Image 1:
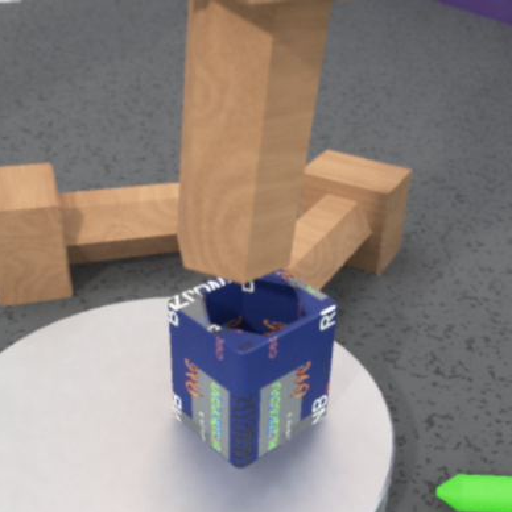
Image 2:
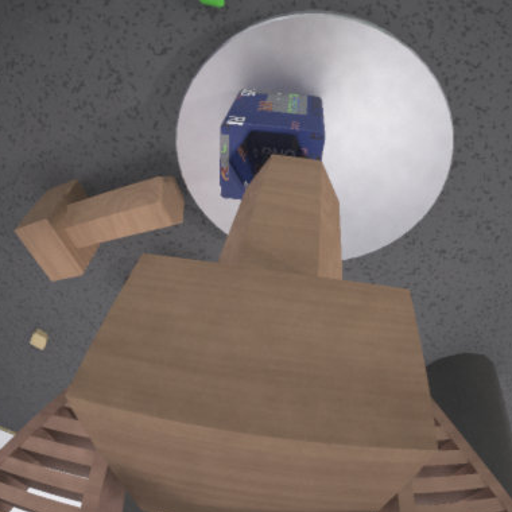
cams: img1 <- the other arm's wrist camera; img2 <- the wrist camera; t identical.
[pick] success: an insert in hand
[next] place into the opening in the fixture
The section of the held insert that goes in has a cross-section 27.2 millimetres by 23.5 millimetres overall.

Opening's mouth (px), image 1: [253, 301]
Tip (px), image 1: [232, 254]
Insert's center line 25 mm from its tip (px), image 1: [242, 152]
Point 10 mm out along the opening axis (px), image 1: [254, 266]
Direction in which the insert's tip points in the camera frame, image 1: [-0.15, 0.80, 0.58]
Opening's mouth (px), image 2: [269, 166]
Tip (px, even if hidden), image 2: [292, 193]
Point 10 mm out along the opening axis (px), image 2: [266, 181]
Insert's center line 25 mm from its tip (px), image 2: [284, 240]
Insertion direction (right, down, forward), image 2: [0.05, -0.71, 0.70]
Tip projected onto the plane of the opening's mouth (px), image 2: [294, 166]
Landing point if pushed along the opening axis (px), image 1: [231, 315]
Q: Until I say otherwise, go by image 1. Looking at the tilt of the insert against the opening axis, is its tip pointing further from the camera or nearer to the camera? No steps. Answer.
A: Further
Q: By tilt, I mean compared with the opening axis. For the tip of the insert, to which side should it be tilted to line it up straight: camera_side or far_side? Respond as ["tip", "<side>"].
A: ["tip", "camera_side"]
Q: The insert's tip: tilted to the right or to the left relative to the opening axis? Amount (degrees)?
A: 5° left
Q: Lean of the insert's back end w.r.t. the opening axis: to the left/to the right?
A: Right
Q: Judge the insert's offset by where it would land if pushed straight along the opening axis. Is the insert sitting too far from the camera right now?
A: No
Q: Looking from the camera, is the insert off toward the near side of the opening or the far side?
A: Near side
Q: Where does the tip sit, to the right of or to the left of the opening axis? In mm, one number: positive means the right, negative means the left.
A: -5.3
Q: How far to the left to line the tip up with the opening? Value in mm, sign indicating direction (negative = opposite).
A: -5.3
